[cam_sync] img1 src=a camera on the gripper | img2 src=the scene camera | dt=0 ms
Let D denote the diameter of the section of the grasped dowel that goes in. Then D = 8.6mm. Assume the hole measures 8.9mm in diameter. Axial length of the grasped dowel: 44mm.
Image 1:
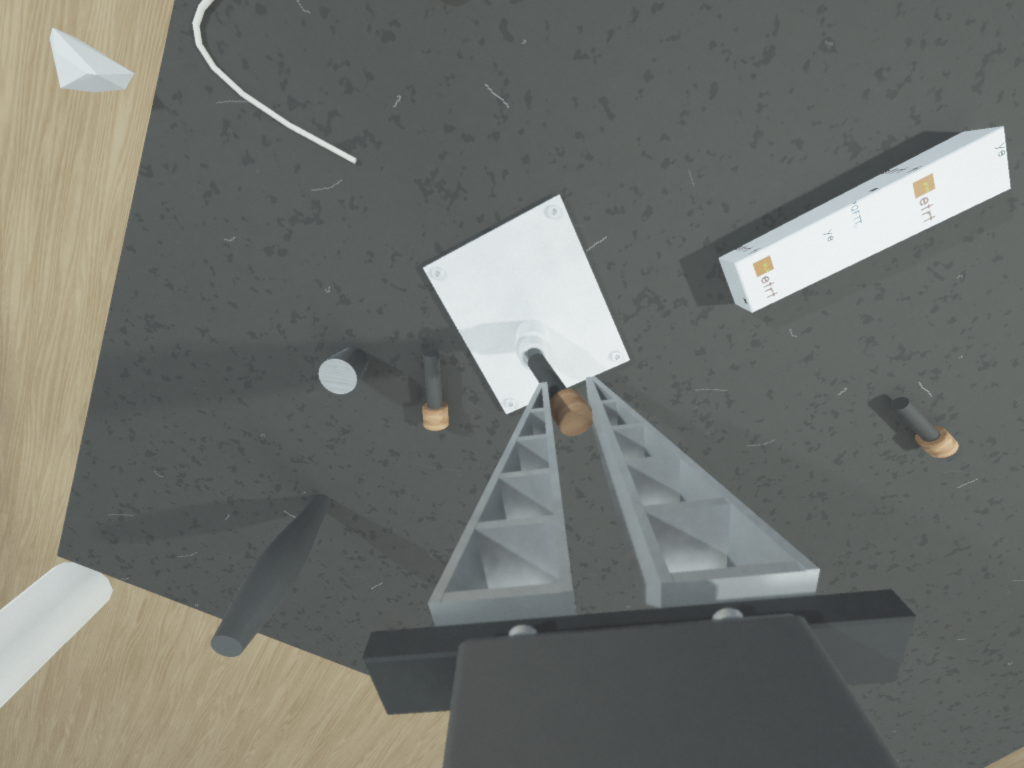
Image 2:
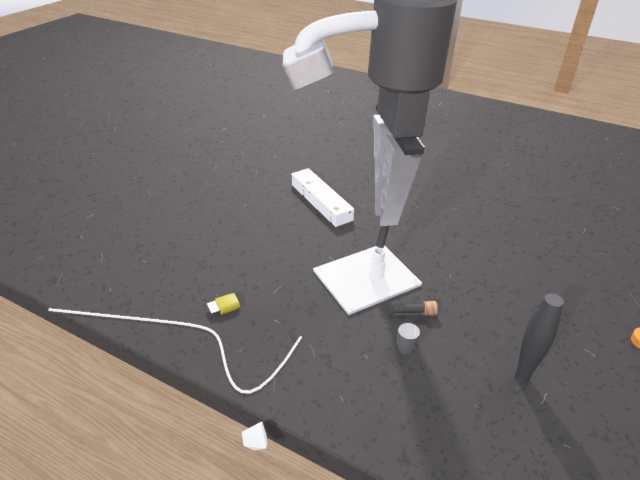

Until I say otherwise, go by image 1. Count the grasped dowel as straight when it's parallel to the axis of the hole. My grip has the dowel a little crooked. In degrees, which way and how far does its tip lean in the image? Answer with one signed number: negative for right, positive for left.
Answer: 18.4°
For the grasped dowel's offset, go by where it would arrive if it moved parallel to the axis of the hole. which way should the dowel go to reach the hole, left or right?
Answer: left
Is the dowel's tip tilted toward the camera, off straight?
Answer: Yes.
